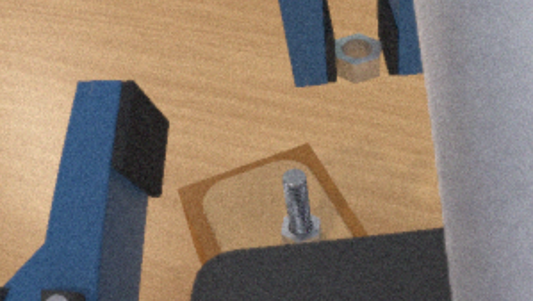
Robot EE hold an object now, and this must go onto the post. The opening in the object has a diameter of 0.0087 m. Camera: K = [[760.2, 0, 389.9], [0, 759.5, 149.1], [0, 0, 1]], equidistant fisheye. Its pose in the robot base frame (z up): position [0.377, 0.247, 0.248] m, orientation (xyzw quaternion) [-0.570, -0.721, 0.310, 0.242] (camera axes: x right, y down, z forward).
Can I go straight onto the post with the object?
Not yet. Move the object 21.6 mm left and 3.2 mm farther from the camera. Then slide it straight on.
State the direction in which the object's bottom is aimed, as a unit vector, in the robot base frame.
[0.00, -0.04, -1.00]
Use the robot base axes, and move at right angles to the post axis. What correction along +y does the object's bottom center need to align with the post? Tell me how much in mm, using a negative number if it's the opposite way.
-21.3
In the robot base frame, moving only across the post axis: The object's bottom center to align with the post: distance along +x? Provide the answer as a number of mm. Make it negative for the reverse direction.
4.6
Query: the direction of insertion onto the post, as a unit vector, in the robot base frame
[0.00, 0.00, -1.00]
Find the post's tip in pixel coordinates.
(293, 176)
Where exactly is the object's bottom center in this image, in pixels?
(357, 67)
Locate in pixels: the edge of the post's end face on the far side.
(293, 168)
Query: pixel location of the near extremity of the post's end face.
(294, 185)
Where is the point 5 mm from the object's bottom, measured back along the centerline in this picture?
(357, 53)
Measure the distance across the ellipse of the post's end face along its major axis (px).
24
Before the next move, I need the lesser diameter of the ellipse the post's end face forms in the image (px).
17
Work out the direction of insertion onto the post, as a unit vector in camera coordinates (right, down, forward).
[0.00, 0.72, 0.69]
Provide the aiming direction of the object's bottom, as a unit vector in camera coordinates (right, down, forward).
[-0.03, 0.71, 0.70]
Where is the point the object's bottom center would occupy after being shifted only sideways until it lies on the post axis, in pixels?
(280, 67)
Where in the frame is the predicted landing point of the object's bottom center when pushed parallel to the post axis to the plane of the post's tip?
(361, 177)
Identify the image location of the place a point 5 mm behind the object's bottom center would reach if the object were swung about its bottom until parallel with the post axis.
(356, 53)
